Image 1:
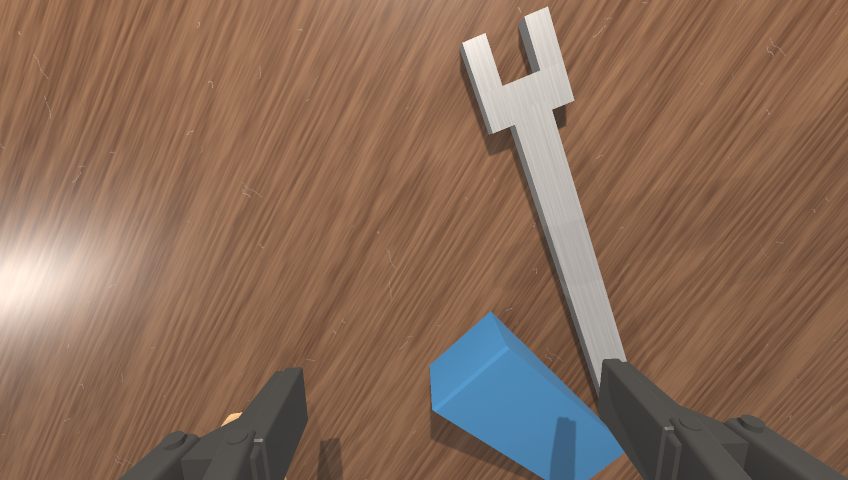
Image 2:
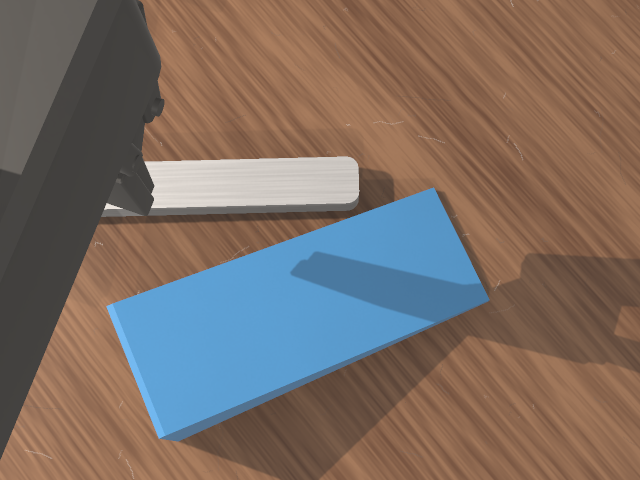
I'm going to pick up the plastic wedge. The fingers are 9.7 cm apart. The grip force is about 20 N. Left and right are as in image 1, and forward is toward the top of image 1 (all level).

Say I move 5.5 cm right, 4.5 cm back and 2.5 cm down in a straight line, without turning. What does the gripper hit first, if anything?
Nothing
